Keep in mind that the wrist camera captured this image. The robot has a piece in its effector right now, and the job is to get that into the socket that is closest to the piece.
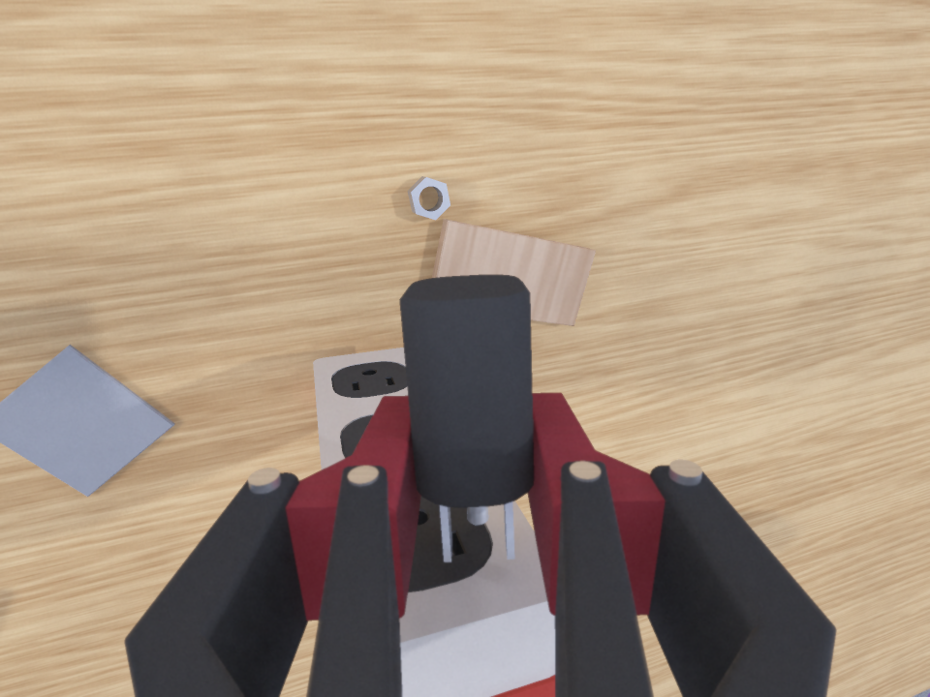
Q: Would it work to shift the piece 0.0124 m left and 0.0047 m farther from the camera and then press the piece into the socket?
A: No. Swing the piece's rear end 6 degrees closer to the camera, pivoting on its tip. Roll it 17 degrees counterclockwise, as seen from its rear end. Then make that move, and push it straight in.
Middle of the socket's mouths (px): (422, 533)
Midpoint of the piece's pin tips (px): (478, 536)
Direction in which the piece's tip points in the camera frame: [0.06, 0.96, 0.27]
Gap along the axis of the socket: 0.0024 m
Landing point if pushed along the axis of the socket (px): (478, 545)
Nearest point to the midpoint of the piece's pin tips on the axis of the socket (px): (421, 524)
